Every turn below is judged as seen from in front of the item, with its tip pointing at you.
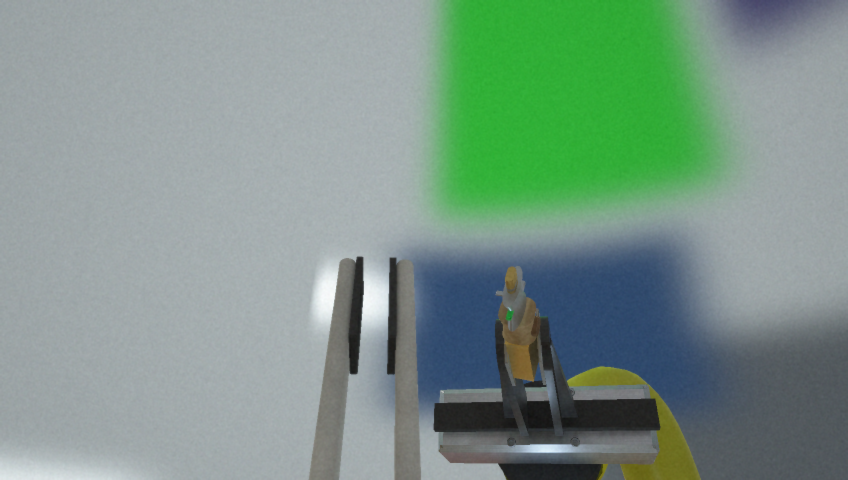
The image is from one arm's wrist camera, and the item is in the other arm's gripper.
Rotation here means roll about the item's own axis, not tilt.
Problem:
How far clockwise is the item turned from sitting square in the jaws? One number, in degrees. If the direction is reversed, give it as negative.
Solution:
14
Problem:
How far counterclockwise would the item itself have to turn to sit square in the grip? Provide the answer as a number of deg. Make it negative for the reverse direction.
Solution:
14
